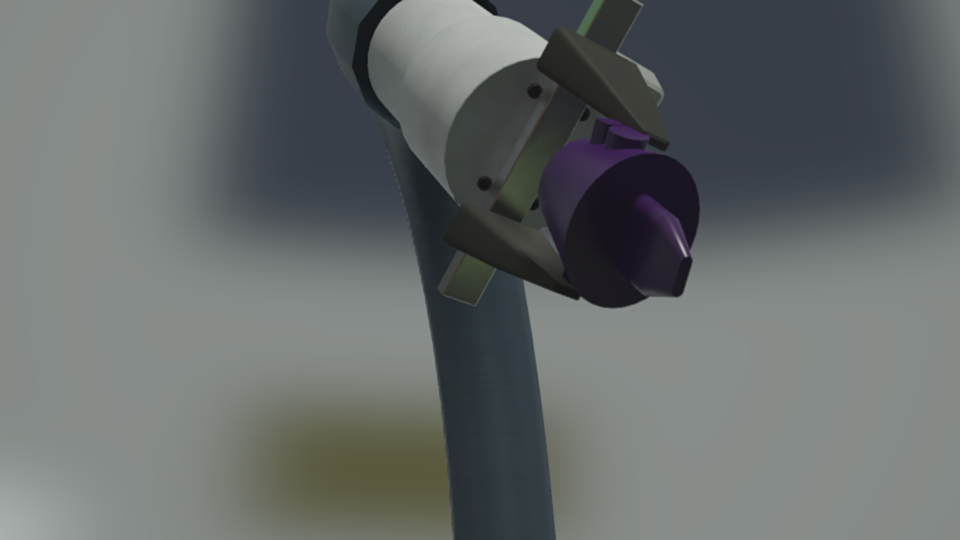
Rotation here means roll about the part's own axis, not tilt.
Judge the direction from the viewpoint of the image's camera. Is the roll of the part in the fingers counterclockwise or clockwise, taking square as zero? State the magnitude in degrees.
18.1° counterclockwise
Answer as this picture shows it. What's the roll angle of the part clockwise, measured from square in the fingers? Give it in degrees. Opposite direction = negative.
-18.1
